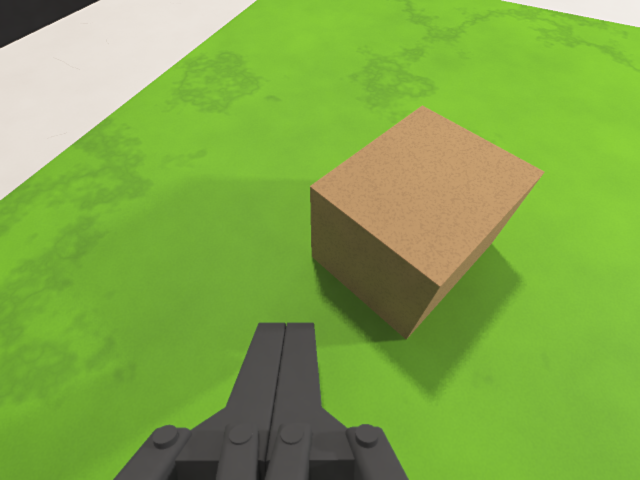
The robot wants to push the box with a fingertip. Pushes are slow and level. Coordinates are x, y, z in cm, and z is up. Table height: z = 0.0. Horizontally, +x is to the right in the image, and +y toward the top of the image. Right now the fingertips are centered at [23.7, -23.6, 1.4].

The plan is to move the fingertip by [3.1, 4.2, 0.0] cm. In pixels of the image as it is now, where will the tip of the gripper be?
[369, 234]

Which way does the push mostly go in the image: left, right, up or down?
up

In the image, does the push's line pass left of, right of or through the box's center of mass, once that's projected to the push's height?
Left of it

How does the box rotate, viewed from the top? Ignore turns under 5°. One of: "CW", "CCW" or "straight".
CW
